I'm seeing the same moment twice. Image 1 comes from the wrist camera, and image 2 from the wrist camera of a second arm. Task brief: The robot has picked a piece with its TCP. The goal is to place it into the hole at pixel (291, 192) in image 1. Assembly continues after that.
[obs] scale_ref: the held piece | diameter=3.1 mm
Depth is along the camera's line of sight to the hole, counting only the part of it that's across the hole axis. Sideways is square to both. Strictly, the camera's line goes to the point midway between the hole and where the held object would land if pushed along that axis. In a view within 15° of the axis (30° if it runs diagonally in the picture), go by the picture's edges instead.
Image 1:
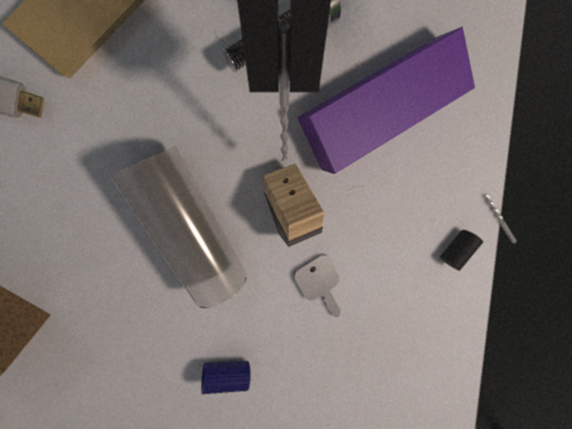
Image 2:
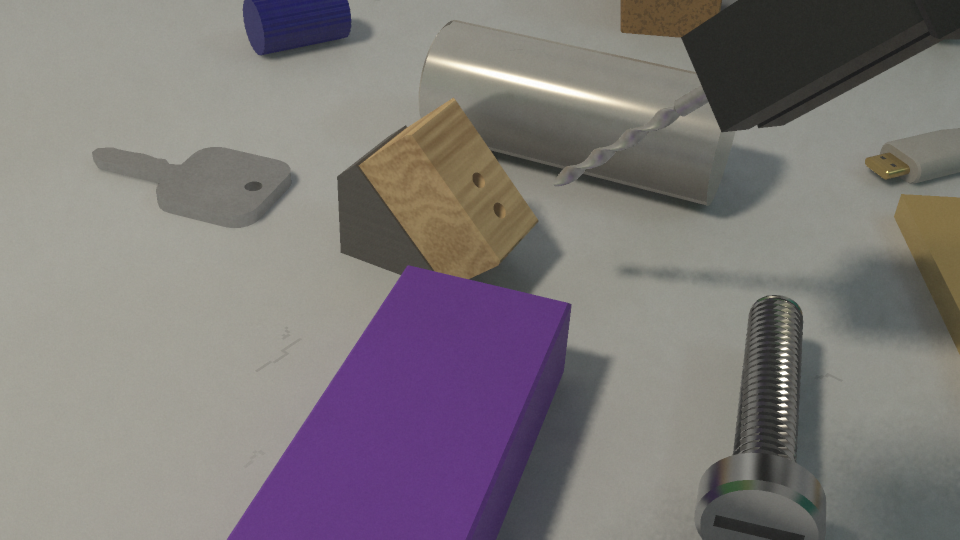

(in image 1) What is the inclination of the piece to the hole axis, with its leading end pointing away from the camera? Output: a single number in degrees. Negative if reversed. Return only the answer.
+3
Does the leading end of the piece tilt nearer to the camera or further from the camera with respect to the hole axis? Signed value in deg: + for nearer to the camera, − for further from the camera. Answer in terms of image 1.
-3
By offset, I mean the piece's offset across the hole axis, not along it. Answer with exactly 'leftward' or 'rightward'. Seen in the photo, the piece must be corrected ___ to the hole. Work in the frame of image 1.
rightward
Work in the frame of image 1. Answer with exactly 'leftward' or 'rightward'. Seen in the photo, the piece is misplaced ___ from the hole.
leftward
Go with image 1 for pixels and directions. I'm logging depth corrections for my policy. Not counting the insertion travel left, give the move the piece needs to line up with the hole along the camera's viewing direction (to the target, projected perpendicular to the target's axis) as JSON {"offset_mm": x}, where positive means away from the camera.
{"offset_mm": -7}
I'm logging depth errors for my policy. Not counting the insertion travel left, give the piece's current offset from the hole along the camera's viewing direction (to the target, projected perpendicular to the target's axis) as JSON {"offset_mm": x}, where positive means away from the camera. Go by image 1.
{"offset_mm": 7}
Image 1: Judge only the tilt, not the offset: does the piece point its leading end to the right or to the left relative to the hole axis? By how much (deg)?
1° left
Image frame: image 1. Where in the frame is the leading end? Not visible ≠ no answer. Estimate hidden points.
(284, 159)
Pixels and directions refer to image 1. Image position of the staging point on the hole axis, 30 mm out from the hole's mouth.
(291, 148)
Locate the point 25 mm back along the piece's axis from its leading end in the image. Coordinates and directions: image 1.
(284, 115)
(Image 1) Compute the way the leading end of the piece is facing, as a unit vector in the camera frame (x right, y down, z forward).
[0.00, 0.43, 0.90]
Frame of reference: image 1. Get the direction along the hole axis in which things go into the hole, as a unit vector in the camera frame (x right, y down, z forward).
[0.03, 0.47, 0.88]
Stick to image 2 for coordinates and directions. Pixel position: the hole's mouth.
(478, 180)
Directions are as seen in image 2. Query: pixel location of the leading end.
(557, 181)
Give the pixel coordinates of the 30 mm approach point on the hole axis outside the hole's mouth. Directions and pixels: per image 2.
(591, 117)
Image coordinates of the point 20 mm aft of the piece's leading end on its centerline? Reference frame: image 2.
(635, 134)
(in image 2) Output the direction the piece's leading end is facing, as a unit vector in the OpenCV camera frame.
[-0.64, 0.35, 0.69]
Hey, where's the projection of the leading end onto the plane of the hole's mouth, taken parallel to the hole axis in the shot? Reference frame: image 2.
(500, 210)
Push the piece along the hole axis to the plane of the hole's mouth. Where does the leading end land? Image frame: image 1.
(285, 180)
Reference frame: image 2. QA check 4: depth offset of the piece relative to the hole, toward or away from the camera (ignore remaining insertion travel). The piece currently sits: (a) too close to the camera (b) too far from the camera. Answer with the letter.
b
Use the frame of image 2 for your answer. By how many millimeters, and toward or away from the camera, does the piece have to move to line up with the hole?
2 mm toward the camera.
